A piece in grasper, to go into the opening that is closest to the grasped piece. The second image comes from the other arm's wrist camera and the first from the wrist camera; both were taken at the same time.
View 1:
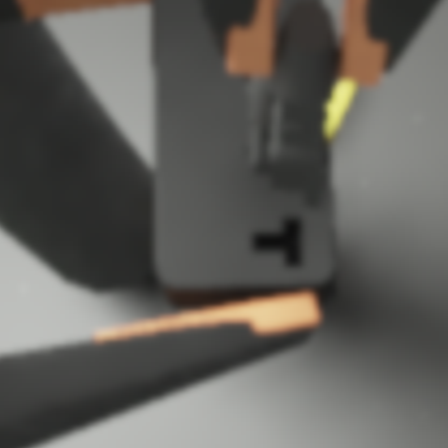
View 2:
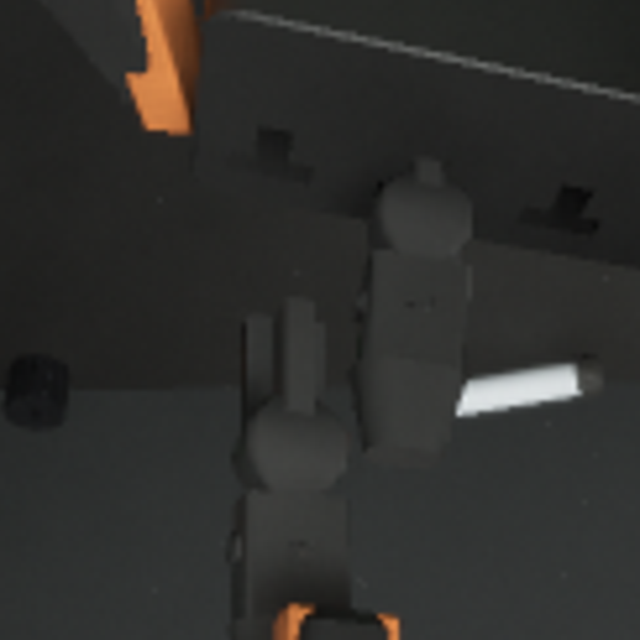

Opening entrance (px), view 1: (277, 242)
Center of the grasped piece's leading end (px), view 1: (296, 184)
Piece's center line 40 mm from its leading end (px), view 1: (306, 55)
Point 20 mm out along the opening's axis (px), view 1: (280, 205)
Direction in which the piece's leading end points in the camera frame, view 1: [-0.09, 0.30, 0.95]
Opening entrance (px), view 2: (271, 153)
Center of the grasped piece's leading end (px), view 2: (290, 313)
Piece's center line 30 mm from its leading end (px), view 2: (291, 559)
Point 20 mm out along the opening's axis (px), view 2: (253, 304)
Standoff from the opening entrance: 18.9 mm
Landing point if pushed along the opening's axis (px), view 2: (305, 174)
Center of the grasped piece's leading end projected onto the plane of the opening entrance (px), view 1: (292, 221)

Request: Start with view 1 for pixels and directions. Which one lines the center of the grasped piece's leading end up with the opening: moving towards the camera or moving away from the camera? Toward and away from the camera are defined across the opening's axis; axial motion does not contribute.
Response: Towards

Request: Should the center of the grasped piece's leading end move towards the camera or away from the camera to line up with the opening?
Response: Towards

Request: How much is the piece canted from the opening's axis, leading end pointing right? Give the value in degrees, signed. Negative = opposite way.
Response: 0.7

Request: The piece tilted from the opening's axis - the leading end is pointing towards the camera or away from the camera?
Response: Towards

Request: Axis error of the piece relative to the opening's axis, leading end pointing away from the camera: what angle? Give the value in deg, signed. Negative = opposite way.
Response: -5.7

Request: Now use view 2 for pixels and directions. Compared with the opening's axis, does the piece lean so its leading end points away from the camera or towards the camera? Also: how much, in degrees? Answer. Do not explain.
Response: Towards, 0.3°
